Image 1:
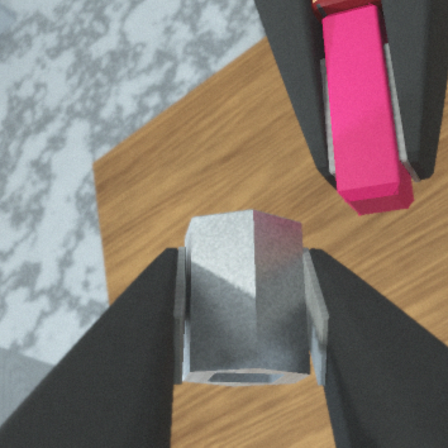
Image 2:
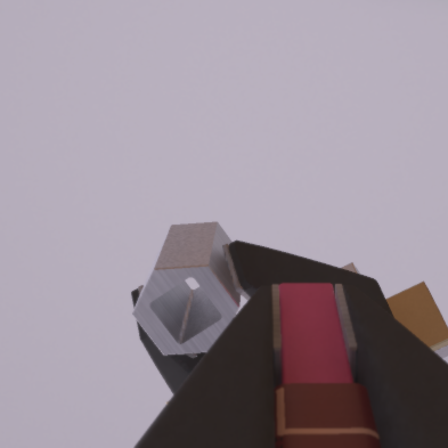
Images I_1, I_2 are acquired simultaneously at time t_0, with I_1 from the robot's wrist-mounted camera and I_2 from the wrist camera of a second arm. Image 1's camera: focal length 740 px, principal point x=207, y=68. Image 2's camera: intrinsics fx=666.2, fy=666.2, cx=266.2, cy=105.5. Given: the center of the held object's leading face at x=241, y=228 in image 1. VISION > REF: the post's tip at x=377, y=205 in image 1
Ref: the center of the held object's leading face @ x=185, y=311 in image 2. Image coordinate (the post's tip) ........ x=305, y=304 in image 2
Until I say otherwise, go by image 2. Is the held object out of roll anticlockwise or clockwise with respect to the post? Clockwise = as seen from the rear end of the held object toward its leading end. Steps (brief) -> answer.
Across its leading end, its midline runs from x=155, y=271 to x=214, y=349
Matched to the post, that would run from x=184, y=263 to x=187, y=357
So it's rolled about 34° clockwise
Answer: Clockwise
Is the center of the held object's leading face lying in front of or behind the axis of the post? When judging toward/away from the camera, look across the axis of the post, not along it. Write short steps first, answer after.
Image 2: leading end at x=185, y=311, post at x=305, y=304
Image 1: leading end at x=241, y=228, post at x=377, y=205
Let g be the gap along the axis, d the offset away from image 2's camera, and s the offset to the right in image 2
s ≈ -28.4 mm
In image 2 it looks 1.6 mm out along the axis: 0.46 g - 0.87 d - 0.17 s = 1.6
In image 1 it looks 2.8 mm out along the axis: 0.95 g - 0.31 d - 0.1 s = 2.8
Solving: g = 1.4 mm, d = 4.5 mm
Answer: Behind
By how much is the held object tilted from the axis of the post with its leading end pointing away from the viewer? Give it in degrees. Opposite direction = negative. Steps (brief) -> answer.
Leading end at x=185, y=311
20 mm back along its center line: x=194, y=275
If it were straight, that would be at x=194, y=275
The difference has a component of 0.0 px away from the viewer
At about 3.46 px/mm, that's 0.0 / 3.46 = 0.0 mm
Its rear end leans asin(0.0 / 20) = 0° that way
Answer: 0
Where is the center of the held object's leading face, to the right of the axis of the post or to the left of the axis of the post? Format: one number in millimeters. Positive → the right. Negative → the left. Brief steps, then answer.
Leading end at x=185, y=311, post at x=305, y=304
Gap along the axis ≈ 1.5 mm
Pushed straight on, it lands at x=184, y=314
Its miss has a component of 119.2 px to the left
Scale that way ≈ 4.2 px/mm
Offset = 119.2 / 4.2 = 28.4 mm
Answer: -28.4
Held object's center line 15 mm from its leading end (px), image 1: x=243, y=301
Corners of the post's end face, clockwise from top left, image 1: x=343, y=201, x=397, y=193, x=409, y=209, x=359, y=216
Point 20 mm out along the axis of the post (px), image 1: x=389, y=308
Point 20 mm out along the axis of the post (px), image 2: x=300, y=269
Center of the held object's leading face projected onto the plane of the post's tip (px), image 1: x=241, y=222
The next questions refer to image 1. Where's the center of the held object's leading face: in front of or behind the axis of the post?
Behind
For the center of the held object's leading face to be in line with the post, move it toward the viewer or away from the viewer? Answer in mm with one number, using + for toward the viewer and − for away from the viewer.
7.0
